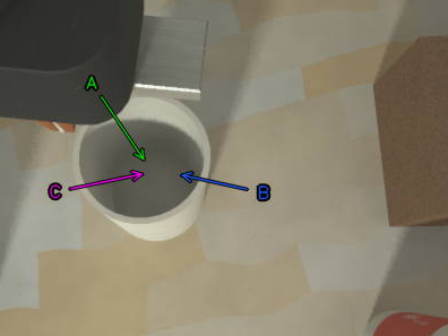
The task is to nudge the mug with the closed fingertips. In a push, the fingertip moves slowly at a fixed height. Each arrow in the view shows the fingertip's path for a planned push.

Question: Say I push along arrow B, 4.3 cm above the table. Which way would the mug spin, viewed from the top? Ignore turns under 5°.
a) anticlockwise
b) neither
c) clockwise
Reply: b
